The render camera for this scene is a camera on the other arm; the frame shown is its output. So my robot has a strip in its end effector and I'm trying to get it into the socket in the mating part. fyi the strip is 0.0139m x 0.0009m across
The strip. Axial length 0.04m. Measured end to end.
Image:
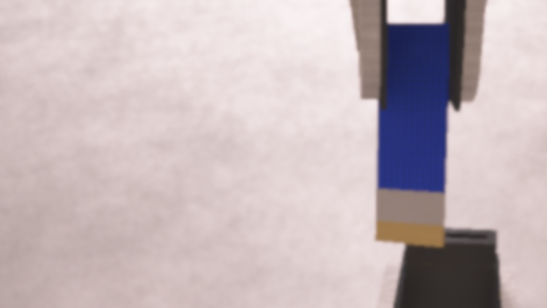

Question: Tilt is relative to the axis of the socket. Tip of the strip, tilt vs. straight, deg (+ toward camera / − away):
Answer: 25°
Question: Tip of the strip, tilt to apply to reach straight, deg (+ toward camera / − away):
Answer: -25°
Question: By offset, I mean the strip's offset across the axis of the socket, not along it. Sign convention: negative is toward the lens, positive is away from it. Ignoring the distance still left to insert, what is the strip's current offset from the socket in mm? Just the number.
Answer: -8.7
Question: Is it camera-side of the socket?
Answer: Yes.
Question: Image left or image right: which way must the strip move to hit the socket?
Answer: Image right
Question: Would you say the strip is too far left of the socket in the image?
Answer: Yes
